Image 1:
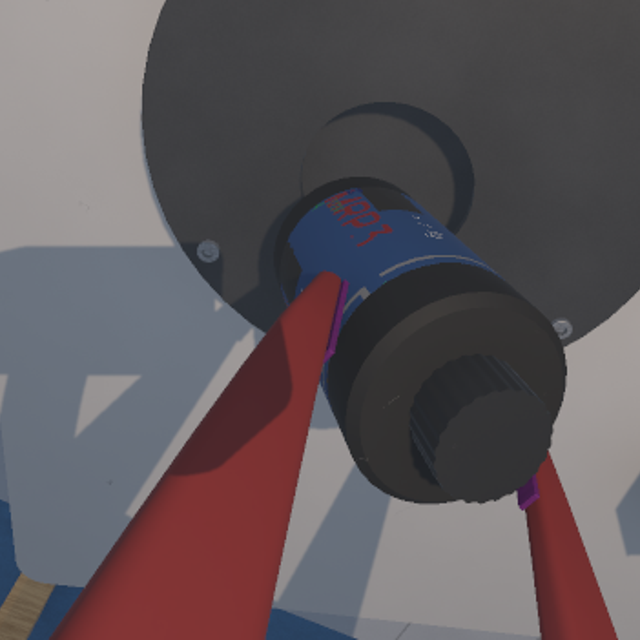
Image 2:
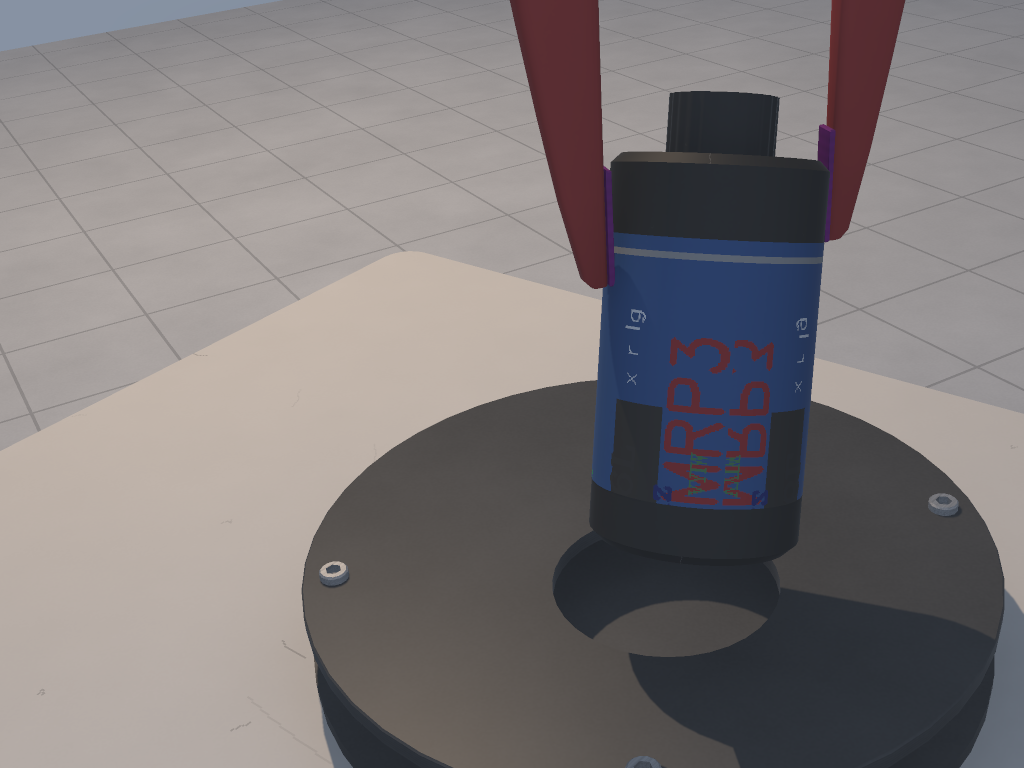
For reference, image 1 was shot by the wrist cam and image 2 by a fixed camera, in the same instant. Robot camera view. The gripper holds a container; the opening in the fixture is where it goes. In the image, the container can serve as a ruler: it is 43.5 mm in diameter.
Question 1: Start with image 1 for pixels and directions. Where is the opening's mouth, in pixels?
x=387, y=186
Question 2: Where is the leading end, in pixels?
x=352, y=251
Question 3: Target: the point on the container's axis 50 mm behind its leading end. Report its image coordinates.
x=412, y=334
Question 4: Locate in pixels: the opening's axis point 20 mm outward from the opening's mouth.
x=382, y=214
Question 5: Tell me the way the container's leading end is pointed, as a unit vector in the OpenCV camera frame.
[-0.34, -0.30, 0.89]
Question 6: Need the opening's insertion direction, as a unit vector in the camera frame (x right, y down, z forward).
[0.01, -0.40, 0.92]
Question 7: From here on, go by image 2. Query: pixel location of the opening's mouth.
x=665, y=580
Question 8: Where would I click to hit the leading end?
x=691, y=537
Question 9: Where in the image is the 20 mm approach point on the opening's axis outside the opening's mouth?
x=663, y=507
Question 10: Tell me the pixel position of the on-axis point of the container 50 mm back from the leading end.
x=709, y=300
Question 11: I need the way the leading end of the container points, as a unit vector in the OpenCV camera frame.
[-0.05, 0.99, 0.15]
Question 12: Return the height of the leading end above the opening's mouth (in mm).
20.9 mm
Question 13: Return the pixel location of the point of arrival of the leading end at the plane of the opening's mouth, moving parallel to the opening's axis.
x=691, y=615
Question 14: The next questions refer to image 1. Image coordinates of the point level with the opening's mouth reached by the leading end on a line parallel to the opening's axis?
x=359, y=218
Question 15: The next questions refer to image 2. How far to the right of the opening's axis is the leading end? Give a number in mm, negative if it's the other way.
5.9
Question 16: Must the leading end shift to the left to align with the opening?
Yes
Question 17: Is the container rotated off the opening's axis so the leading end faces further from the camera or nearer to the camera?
Nearer
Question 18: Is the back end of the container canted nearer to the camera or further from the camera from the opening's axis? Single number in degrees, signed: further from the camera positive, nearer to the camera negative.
21.0
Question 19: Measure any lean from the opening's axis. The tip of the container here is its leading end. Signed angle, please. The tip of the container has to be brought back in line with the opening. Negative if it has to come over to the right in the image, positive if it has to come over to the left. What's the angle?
-4.4°
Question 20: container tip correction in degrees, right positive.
4.4
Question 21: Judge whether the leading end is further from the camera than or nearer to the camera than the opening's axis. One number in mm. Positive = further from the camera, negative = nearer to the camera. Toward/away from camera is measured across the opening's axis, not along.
-12.2
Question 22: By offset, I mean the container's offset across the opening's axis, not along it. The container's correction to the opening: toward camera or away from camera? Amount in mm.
Away from camera, 12.2 mm.
